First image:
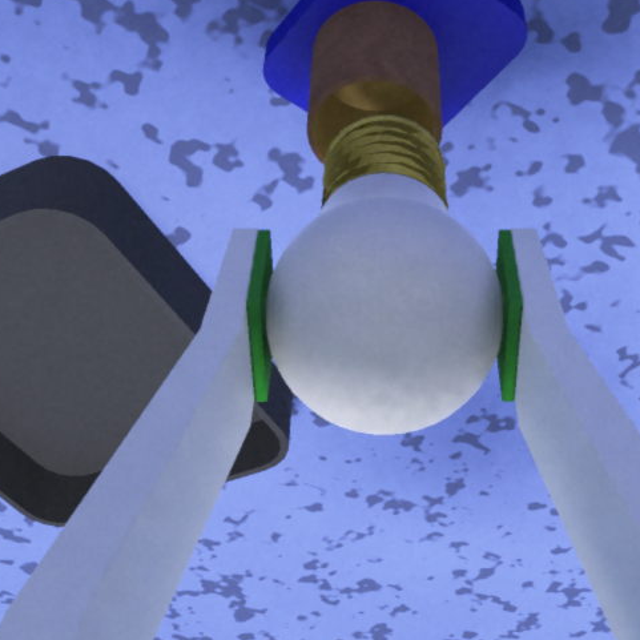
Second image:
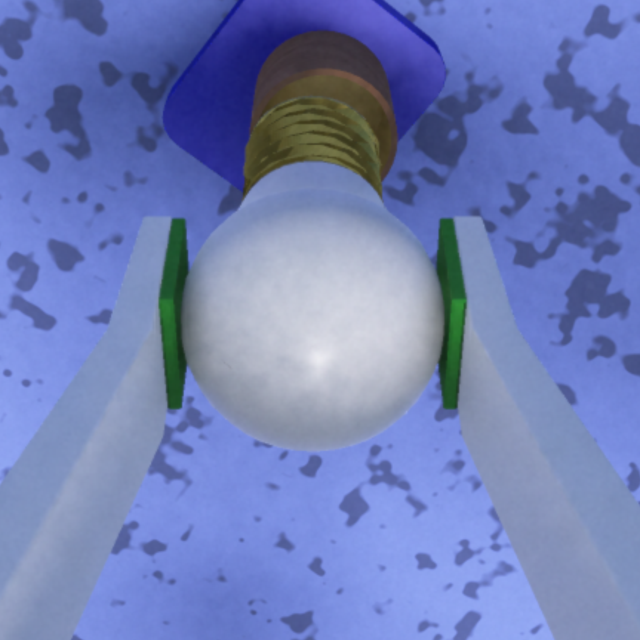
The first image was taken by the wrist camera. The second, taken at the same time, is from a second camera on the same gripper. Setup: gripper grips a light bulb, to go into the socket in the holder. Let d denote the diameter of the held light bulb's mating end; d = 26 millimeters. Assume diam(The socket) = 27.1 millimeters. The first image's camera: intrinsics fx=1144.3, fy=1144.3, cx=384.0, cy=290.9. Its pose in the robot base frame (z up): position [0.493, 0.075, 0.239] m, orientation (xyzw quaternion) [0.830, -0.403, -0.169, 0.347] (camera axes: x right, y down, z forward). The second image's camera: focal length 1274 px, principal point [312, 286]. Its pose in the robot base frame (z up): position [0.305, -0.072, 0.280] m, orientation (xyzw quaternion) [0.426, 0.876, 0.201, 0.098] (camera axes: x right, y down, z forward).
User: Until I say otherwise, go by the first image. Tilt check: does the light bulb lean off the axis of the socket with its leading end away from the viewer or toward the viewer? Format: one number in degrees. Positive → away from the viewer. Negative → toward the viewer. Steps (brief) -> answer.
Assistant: If it were straight, the light bulb would be seen about 39° from end-on
It's seen about 29° from end-on
Its tail end leans 39 - 29 = 10° toward the viewer, so its leading end points away from the viewer
Answer: 10
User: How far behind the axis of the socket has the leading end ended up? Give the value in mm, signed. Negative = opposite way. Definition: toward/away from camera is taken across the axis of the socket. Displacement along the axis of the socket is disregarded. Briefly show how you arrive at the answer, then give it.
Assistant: The first image: leading end at [384, 165], socket at [374, 131]
The second image: leading end at [312, 152], socket at [323, 140]
Let g be the gap along the axis, d the offset away from the first image's camera, and s the offset to the right in the first image
s ≈ 2.2 mm
In the first image it looks 7.0 mm out along the axis: 0.61 g + 0.79 d - 0.01 s = 7.0
In the second image it looks 2.1 mm out along the axis: 0.33 g - 0.94 d - 0.03 s = 2.1
Solving: g = 10.0 mm, d = 1.2 mm
Answer: 1.2
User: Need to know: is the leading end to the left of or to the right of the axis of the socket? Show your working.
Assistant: Leading end at [384, 165], socket at [374, 131]
Gap along the axis ≈ 10.1 mm
Pushed straight in, it lands at [384, 136]
Its miss has a component of 10.0 px to the right
Scale that way ≈ 4.57 px/mm
Offset = 10.0 / 4.57 = 2.2 mm
Answer: Right
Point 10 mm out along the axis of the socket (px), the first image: [374, 160]
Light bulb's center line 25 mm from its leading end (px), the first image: [384, 228]
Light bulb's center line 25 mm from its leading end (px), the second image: [312, 222]
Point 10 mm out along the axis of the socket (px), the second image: [323, 158]
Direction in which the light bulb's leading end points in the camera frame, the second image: [0.00, -0.58, 0.81]
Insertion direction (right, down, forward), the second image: [0.00, -0.44, 0.90]
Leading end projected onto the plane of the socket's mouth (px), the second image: [312, 135]
